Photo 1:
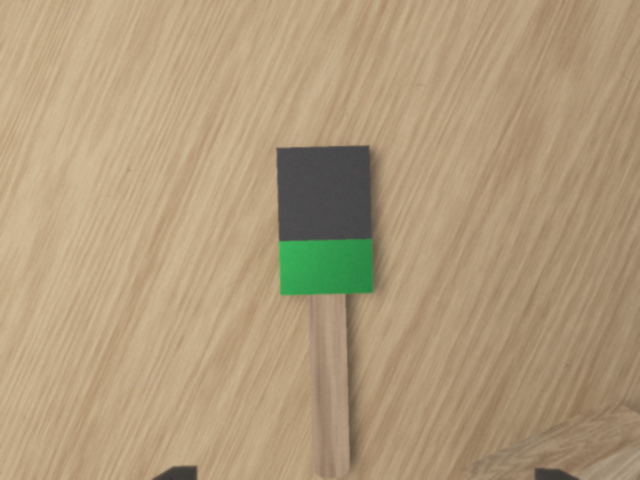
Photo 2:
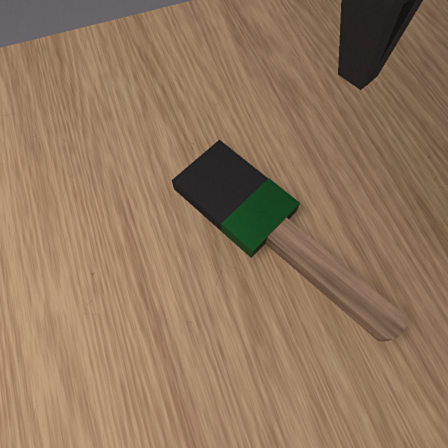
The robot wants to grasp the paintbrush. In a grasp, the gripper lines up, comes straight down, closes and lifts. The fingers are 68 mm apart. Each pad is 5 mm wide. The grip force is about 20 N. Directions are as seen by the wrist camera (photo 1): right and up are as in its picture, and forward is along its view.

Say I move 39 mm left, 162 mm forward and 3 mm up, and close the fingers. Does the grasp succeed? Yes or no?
No
